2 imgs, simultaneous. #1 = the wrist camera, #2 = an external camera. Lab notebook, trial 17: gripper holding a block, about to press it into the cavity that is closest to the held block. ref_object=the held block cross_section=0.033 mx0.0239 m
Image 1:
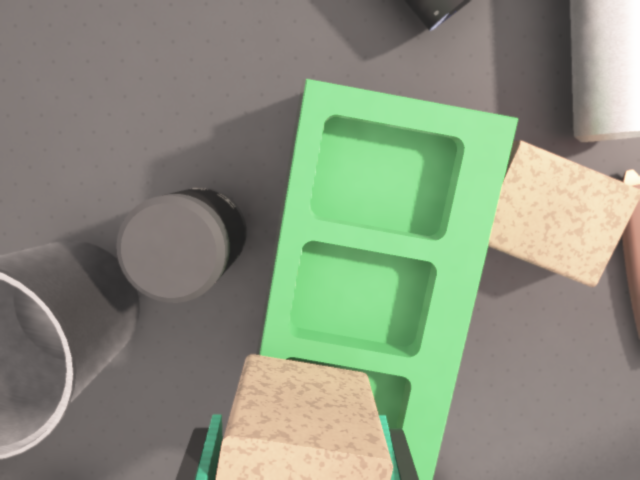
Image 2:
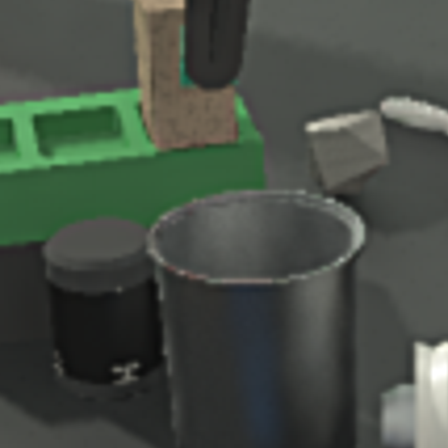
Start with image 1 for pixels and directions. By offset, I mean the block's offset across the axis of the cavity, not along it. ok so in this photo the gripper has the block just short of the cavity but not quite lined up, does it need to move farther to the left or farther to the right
farther to the right
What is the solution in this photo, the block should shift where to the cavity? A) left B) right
B
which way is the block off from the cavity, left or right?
left
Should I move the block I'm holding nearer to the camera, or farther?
I should move it farther.
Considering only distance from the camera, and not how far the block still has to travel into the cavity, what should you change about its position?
Move it farther from the camera
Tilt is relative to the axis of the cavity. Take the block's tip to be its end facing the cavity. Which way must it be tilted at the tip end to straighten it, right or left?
right
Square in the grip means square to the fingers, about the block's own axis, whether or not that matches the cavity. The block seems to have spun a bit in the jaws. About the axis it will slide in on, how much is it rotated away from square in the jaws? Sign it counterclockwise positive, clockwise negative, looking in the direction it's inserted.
-9°
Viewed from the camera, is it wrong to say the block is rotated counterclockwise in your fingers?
Yes
